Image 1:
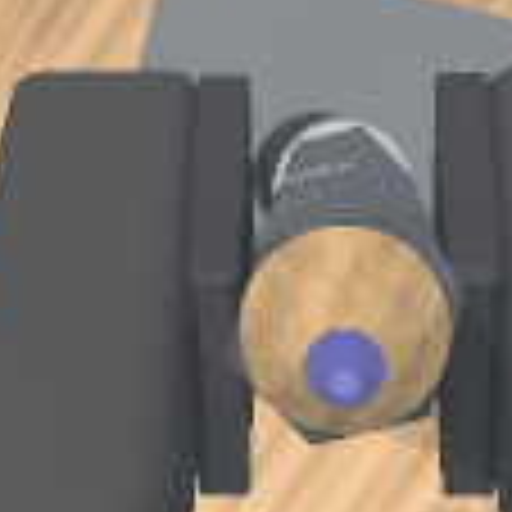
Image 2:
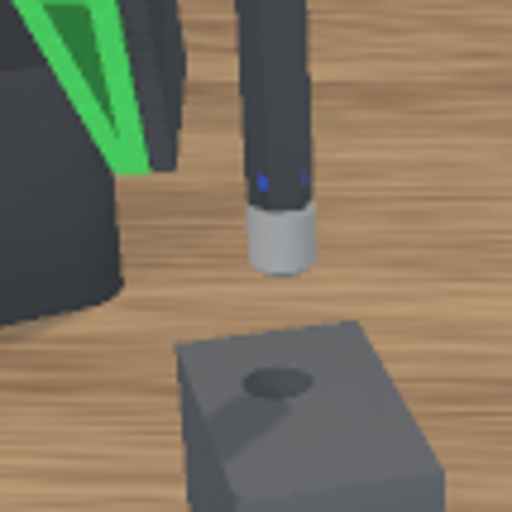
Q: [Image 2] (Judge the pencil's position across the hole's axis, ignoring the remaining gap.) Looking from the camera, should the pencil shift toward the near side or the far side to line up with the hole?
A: Far side
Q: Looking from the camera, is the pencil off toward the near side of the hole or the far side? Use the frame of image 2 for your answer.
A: Near side
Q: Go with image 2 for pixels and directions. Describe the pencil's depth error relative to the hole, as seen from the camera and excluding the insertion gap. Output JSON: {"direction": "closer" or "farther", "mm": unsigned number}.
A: {"direction": "closer", "mm": 1}
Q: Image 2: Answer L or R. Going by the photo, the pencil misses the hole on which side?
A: R
